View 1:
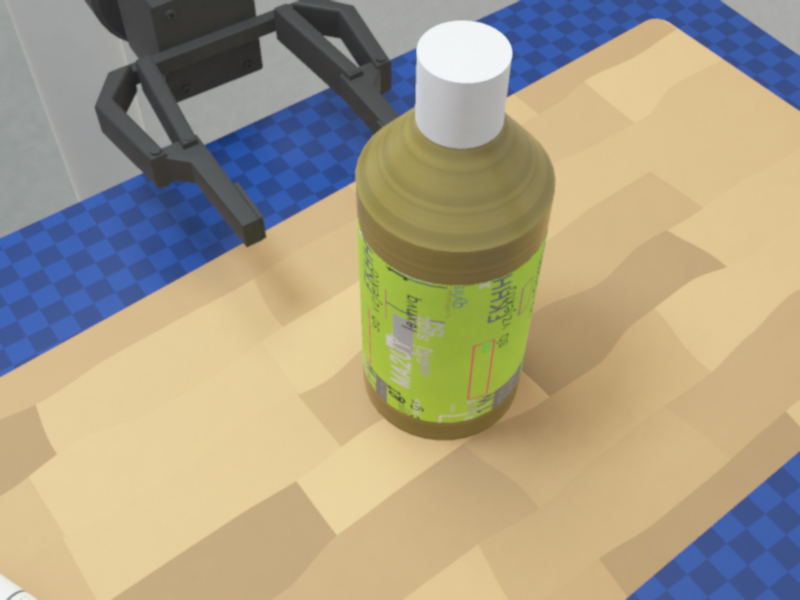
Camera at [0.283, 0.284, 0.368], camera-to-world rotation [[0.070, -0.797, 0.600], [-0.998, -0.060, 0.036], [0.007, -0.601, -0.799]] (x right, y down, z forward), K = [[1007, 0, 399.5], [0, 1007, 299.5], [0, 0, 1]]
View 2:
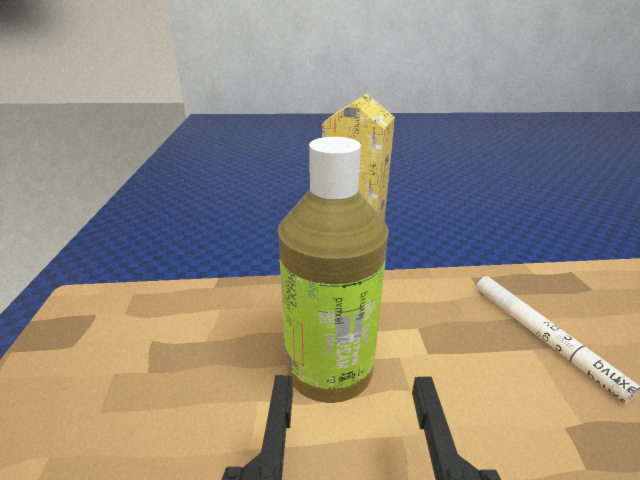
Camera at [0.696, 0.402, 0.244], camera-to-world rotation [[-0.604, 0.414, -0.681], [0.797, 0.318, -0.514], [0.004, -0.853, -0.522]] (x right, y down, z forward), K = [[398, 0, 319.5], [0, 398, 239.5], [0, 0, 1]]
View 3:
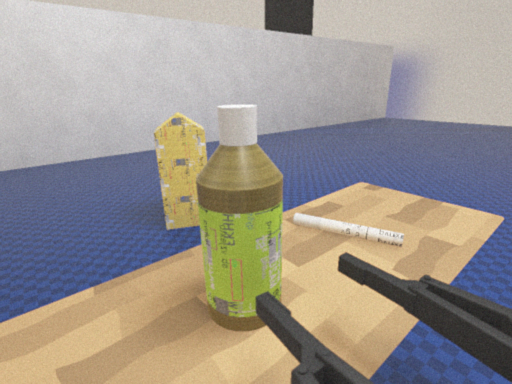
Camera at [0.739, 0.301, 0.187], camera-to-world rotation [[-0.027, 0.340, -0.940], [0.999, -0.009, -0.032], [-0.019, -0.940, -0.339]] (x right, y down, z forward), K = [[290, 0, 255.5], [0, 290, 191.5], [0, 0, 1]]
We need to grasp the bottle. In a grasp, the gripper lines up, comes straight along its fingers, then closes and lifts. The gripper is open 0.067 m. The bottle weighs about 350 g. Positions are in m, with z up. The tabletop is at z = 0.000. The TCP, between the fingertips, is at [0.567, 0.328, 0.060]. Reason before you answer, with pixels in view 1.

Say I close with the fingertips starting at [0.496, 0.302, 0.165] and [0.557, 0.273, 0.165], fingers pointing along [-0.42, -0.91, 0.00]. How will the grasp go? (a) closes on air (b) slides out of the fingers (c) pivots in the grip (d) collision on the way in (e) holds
Open fingertips: [386, 131] and [488, 5]
Their height above the table: 0.165 m
Way in: clear.
The fingers overlap it by 0.005 m from their tips.
They meet a corner or a slope.
That's too steep for friction to hold.
Answer: b
